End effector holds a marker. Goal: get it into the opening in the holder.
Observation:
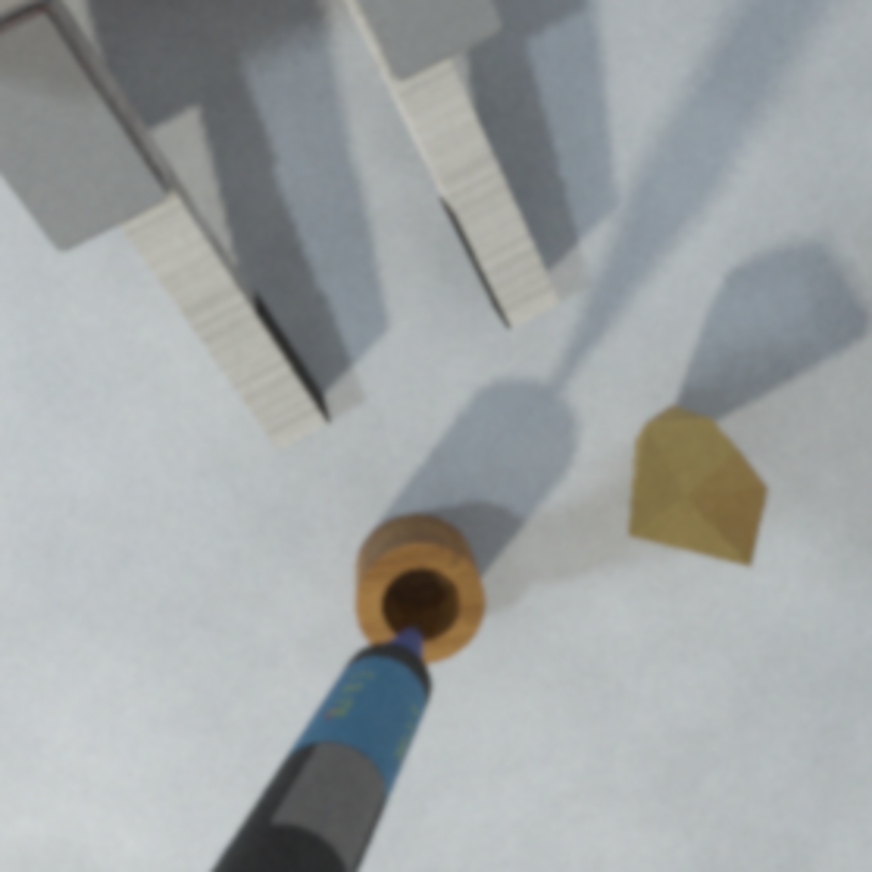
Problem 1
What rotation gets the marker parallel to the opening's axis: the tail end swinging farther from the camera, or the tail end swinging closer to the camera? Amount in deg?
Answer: Farther, 4°
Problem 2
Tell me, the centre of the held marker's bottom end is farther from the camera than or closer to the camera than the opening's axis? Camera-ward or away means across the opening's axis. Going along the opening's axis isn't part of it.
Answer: Farther
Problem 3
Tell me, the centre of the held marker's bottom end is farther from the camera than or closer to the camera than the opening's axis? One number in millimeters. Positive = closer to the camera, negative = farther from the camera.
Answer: -2
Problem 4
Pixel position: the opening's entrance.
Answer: [421, 605]
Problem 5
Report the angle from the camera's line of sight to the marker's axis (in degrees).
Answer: 21°
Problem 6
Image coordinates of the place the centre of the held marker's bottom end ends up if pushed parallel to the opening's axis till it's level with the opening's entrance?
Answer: [414, 614]
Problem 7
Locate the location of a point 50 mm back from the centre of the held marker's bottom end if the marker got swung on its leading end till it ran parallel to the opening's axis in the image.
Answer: [432, 731]
